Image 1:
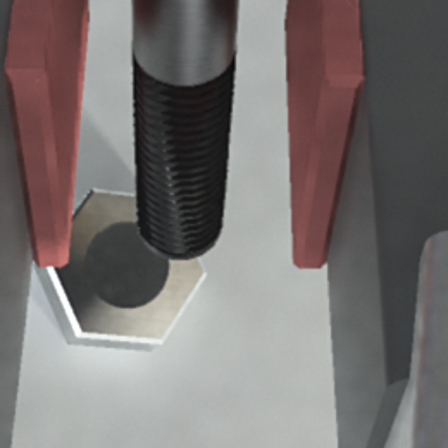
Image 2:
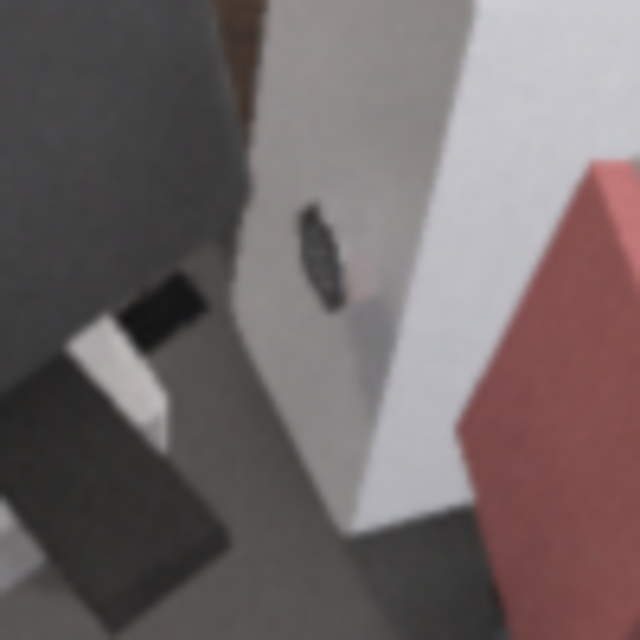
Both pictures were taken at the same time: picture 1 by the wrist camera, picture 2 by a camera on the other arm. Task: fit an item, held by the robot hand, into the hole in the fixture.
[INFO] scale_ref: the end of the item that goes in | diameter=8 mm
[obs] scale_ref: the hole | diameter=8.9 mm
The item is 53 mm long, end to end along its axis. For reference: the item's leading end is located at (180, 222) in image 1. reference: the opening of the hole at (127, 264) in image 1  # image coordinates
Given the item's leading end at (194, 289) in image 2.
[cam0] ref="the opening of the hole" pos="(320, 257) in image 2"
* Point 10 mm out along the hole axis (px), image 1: (153, 243)
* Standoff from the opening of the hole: 18.1 mm
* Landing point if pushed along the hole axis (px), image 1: (129, 263)
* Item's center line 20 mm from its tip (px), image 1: (183, 99)
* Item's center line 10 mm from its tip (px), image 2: (135, 332)

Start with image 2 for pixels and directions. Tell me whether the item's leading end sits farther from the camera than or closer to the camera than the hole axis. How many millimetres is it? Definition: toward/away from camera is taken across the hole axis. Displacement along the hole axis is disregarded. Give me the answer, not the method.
0.2 mm farther

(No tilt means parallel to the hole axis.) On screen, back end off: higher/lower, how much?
Lower, 21.9°

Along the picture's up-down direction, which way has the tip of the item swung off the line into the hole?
Upward
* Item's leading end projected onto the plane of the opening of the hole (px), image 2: (319, 257)

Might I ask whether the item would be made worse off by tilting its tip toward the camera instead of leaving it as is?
Yes

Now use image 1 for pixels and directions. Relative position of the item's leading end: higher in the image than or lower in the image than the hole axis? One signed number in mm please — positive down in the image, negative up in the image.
-0.1
